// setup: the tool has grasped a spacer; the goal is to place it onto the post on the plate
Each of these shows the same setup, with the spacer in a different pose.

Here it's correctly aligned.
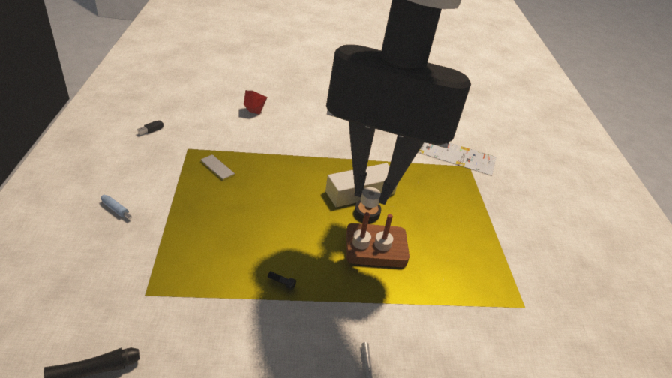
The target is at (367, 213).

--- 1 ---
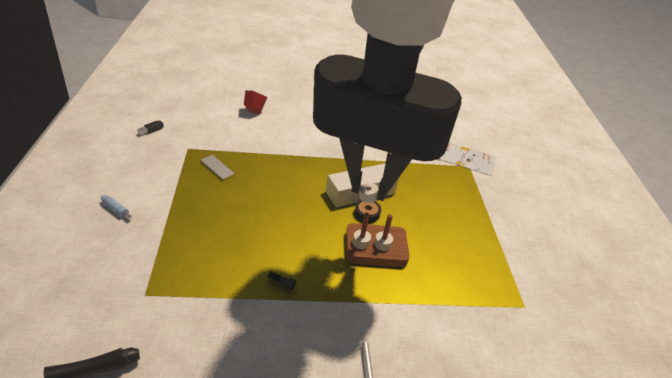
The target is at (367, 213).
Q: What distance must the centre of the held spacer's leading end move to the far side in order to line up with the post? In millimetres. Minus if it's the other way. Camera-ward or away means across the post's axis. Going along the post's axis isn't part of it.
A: -2.5
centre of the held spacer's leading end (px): (369, 197)

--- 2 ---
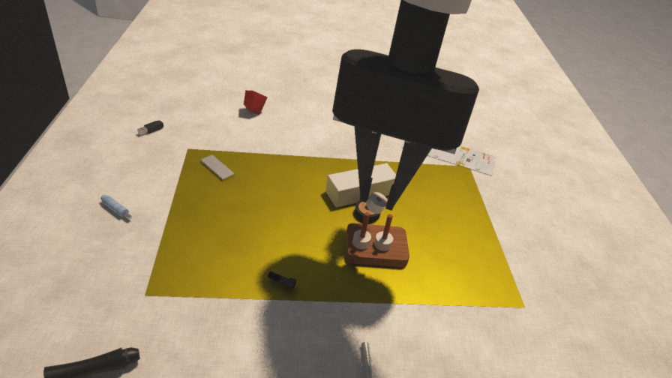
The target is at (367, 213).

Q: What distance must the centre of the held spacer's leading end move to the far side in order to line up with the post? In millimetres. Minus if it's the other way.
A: 5.7
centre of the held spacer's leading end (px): (374, 206)

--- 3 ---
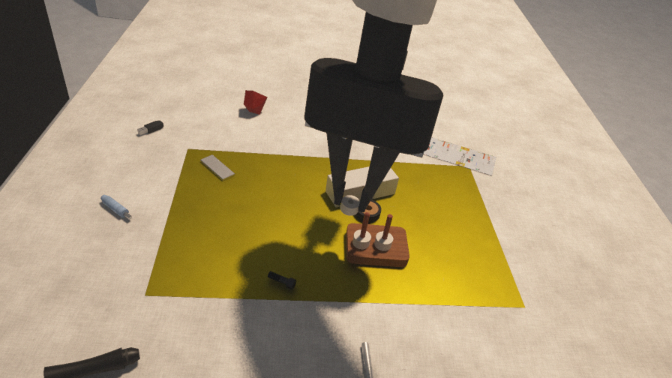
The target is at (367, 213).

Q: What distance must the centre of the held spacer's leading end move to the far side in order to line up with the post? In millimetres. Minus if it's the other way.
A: -0.9
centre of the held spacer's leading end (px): (349, 209)

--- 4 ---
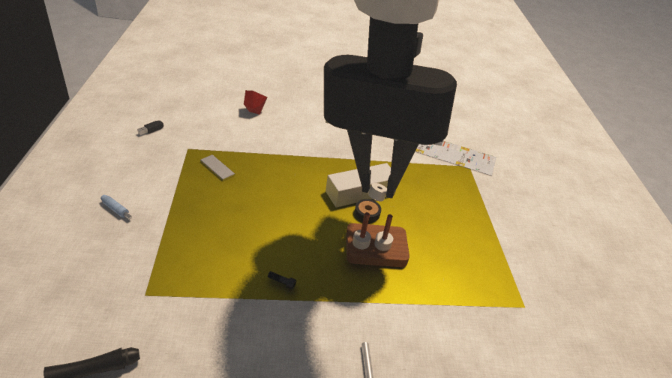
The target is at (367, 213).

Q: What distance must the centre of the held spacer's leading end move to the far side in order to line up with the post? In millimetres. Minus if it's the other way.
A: -28.9
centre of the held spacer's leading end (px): (375, 196)

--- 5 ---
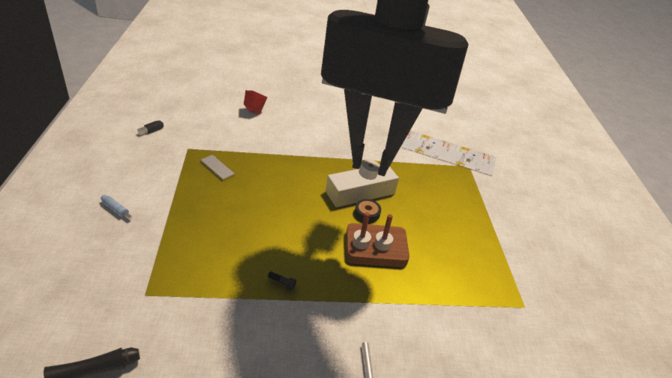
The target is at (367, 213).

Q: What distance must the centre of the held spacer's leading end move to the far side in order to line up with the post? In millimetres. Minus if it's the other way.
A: -8.7
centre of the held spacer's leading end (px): (367, 173)

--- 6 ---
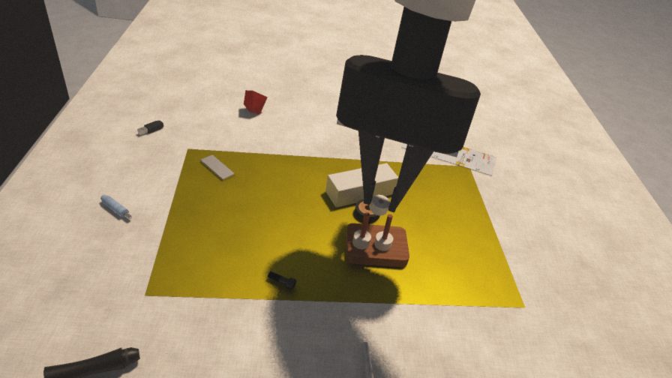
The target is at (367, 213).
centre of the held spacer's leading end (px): (378, 208)

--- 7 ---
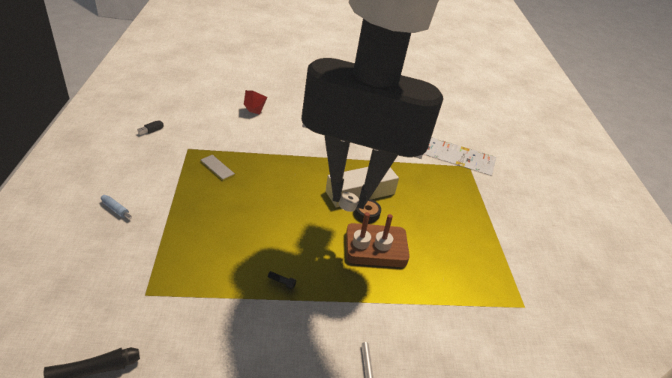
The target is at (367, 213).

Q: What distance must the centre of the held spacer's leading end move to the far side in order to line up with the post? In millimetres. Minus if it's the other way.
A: -3.1
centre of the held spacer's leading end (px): (346, 206)
